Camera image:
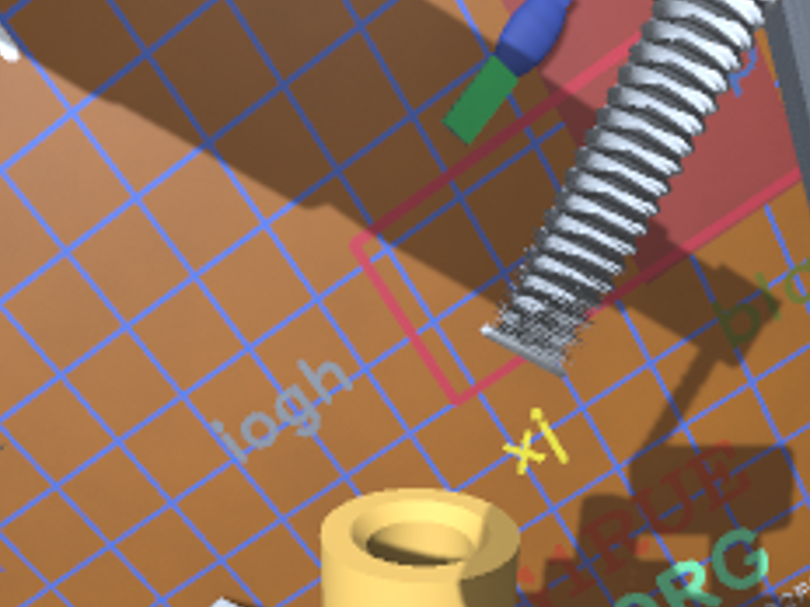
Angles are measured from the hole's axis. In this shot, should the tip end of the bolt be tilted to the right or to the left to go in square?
It should be tilted to the right.
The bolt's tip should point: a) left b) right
b
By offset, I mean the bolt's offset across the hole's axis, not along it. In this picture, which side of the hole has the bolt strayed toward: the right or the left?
It has strayed toward the right.
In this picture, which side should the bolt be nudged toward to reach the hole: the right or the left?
It should be nudged toward the left.
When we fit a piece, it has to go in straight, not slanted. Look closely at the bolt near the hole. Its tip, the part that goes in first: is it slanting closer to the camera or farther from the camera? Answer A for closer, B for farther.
A
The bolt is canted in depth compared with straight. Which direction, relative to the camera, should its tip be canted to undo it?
Away from the camera
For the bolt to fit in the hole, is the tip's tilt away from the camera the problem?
No
